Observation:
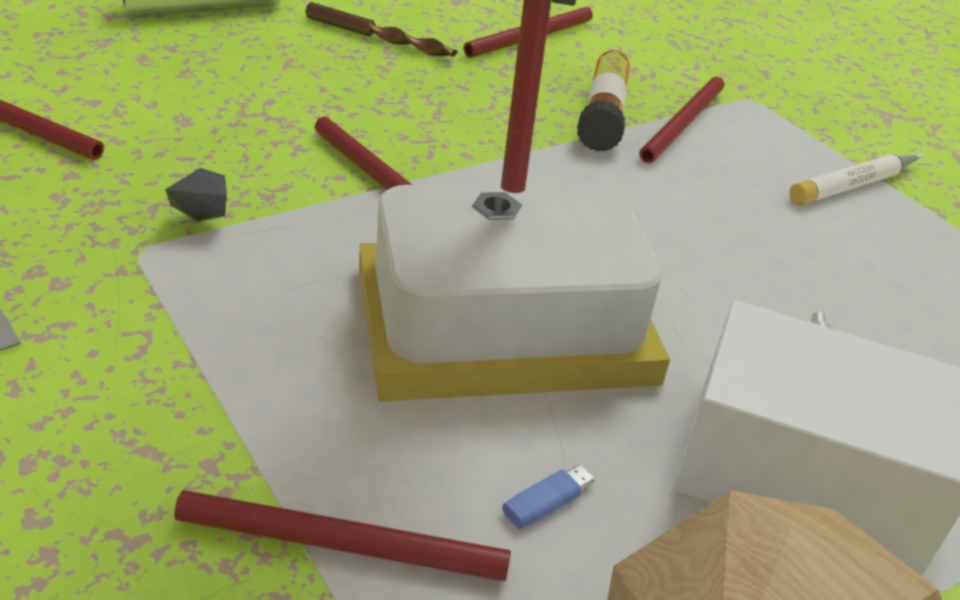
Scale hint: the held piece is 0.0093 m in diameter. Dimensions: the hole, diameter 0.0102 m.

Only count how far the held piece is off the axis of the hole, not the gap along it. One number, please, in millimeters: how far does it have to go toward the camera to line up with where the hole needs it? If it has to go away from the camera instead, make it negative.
-2.8 mm
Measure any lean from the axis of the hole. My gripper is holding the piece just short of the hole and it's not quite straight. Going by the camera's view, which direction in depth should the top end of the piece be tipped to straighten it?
Toward the camera
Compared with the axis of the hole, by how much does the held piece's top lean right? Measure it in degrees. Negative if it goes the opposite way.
-0.5
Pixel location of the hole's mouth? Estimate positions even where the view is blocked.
x=497, y=203
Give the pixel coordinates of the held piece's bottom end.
x=512, y=187
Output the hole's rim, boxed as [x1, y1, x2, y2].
[483, 196, 510, 211]
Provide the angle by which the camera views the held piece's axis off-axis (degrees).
63.1
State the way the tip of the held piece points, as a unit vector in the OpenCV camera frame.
[-0.10, 0.83, 0.55]
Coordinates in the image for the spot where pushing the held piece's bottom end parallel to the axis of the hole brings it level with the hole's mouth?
x=509, y=209
